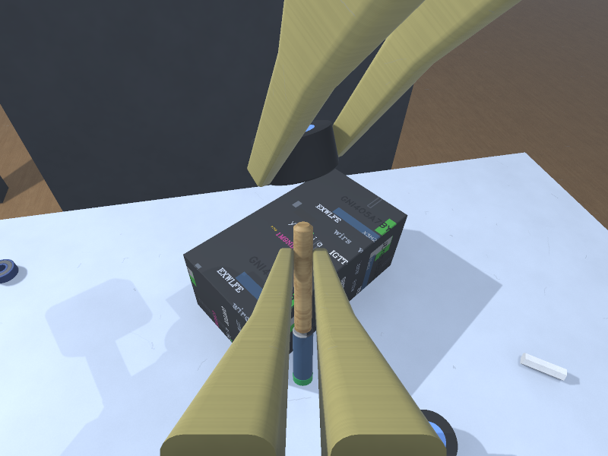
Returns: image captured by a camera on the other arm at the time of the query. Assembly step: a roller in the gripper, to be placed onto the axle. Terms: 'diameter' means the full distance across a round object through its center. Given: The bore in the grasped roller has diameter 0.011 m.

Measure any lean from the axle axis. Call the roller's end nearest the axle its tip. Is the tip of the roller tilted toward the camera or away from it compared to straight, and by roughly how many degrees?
Toward the camera, 2°

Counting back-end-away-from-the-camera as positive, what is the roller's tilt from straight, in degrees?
2 degrees
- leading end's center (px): [300, 171]
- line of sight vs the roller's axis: 74 deg
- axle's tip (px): [303, 224]

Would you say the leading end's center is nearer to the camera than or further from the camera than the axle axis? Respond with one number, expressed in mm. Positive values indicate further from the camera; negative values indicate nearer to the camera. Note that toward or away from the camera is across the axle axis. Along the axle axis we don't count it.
8.2
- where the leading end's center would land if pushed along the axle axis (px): [300, 216]
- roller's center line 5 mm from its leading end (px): [297, 159]
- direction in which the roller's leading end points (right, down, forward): [0.22, 0.88, 0.42]
